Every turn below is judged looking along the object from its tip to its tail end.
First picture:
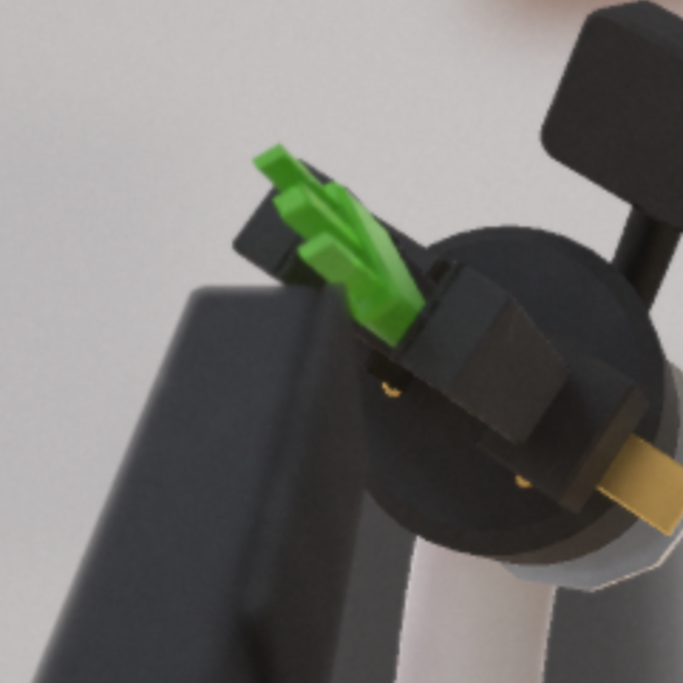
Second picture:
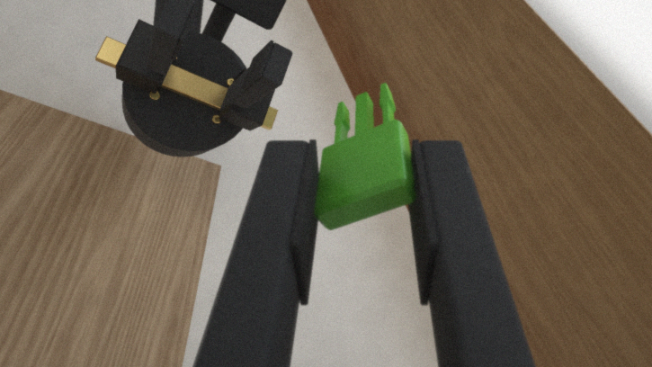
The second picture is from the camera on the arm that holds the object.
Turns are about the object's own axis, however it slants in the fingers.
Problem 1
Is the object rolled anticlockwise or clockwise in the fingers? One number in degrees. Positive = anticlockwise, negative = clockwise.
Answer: -26
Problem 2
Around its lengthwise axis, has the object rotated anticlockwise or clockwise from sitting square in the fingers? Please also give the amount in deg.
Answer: Clockwise, 26 deg
